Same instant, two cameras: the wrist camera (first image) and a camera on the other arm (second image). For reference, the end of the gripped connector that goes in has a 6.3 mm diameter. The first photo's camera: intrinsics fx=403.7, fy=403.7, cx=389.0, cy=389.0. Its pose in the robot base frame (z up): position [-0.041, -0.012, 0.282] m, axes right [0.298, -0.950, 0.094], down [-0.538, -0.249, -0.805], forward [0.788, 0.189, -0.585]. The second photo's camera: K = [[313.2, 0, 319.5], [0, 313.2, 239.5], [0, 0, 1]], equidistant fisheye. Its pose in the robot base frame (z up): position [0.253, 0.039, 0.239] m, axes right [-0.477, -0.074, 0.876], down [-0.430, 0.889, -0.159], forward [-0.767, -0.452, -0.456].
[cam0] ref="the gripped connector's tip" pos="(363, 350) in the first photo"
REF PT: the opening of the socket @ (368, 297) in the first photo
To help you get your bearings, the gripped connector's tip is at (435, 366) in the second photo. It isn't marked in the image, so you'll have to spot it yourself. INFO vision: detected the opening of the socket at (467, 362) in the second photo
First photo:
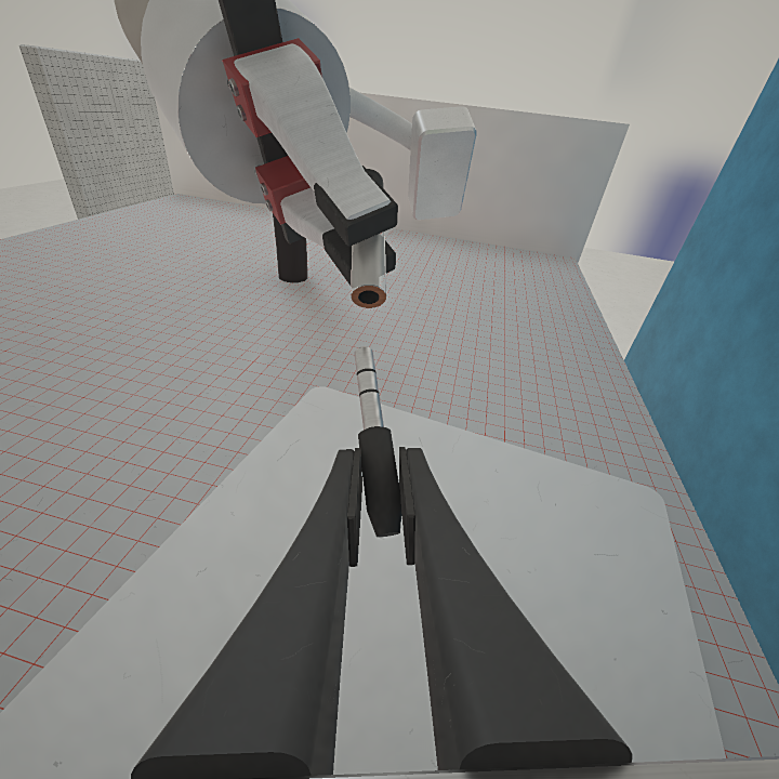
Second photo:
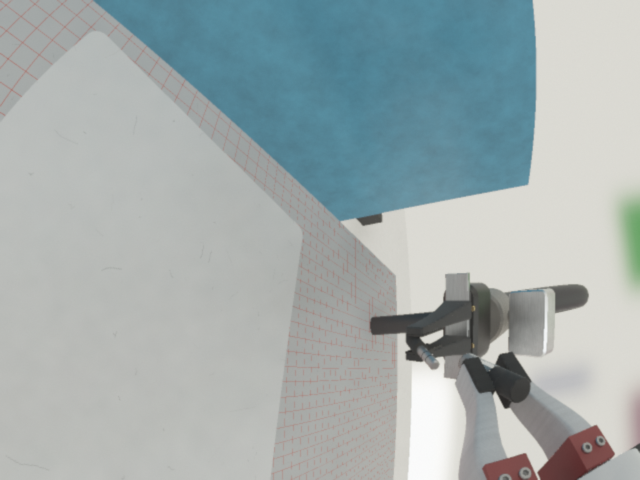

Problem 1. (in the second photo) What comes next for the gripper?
Tilt the gripped connector's back end 7 degrees down in the image, pivoting on its tip. Shift the gripped connector 15.9 mm right and 2.5 mm up in the image. Then slide it straight in.
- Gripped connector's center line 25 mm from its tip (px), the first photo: (372, 418)
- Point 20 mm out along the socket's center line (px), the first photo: (369, 352)
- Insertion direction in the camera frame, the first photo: [-0.03, -0.90, 0.44]
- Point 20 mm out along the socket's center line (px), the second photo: (453, 355)
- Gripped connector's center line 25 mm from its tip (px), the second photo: (422, 352)
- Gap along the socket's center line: 9.4 mm
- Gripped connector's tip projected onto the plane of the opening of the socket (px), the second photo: (441, 370)
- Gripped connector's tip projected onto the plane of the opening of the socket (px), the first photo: (363, 326)
